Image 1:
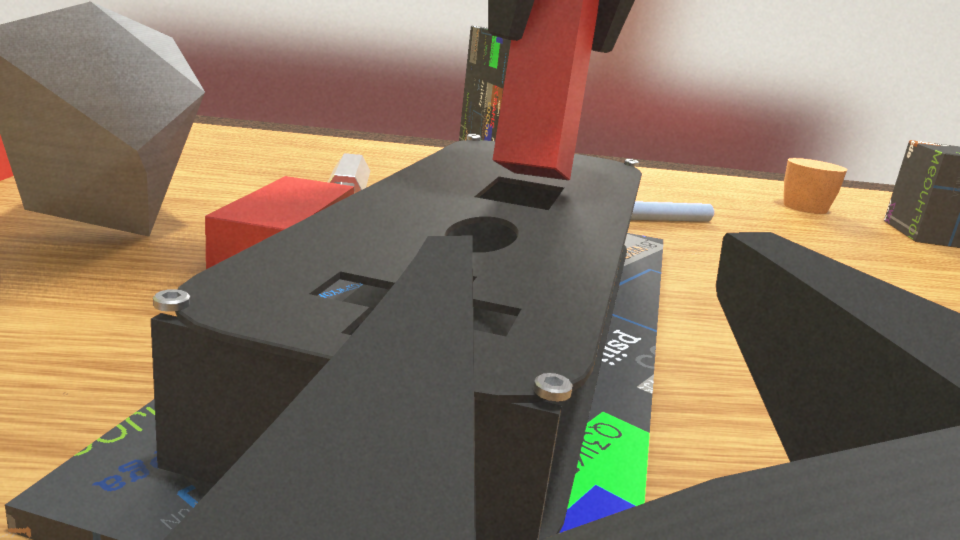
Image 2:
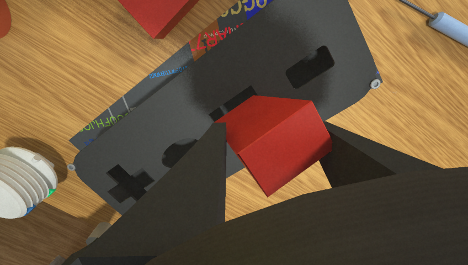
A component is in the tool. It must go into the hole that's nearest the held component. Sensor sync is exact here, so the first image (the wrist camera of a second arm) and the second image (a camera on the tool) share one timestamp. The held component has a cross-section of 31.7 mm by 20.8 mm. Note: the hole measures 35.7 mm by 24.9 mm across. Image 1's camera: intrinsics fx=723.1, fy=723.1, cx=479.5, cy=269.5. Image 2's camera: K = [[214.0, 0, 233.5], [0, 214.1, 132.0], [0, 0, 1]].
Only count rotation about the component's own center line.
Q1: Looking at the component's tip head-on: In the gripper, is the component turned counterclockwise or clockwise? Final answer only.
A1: clockwise
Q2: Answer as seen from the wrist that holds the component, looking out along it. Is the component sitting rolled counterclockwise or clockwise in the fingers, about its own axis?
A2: counterclockwise
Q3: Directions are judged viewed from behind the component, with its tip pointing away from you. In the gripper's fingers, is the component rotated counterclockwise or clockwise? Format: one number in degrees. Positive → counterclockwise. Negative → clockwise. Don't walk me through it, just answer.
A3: 32.6
